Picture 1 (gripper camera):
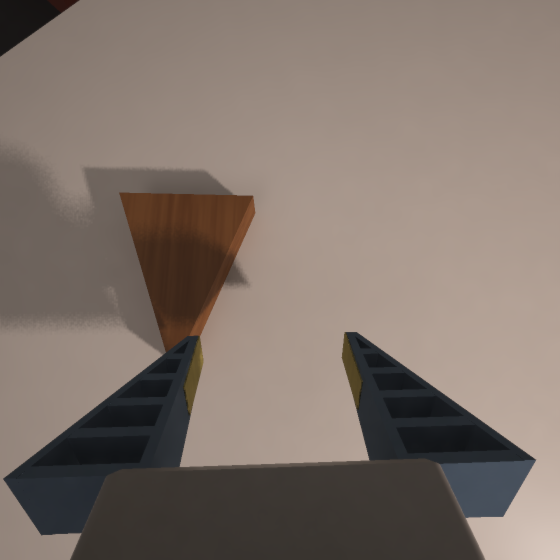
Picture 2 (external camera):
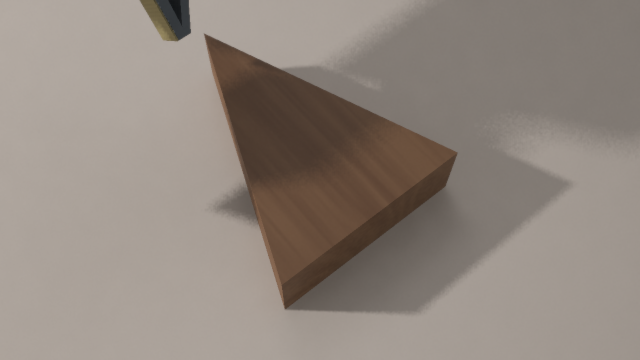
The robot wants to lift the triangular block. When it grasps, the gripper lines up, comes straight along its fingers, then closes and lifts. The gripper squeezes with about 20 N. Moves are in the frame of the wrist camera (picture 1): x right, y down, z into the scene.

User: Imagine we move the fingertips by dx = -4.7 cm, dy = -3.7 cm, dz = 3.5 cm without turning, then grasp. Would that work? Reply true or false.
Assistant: true

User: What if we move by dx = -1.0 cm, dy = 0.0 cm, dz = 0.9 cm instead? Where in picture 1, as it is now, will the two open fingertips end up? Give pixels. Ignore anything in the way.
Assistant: [185, 344] and [318, 341]

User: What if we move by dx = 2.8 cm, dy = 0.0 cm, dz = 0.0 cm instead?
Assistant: [265, 348] and [406, 345]

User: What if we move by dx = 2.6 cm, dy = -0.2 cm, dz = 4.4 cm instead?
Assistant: [266, 328] and [373, 326]

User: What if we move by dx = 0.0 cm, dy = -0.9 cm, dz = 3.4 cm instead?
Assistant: [217, 319] and [330, 316]

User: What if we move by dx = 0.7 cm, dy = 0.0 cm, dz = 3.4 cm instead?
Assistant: [231, 335] and [344, 332]

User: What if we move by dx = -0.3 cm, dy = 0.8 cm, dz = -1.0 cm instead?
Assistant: [188, 373] and [340, 369]

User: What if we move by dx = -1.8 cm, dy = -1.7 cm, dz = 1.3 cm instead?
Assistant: [170, 307] and [300, 304]
